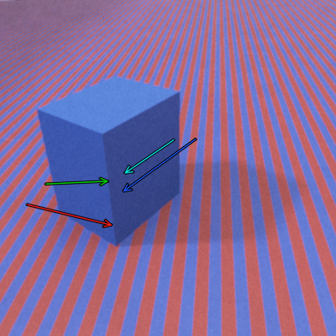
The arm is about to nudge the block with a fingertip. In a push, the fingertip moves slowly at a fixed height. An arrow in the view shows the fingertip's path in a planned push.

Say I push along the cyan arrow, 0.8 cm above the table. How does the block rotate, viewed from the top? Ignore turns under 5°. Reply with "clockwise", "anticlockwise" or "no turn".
anticlockwise
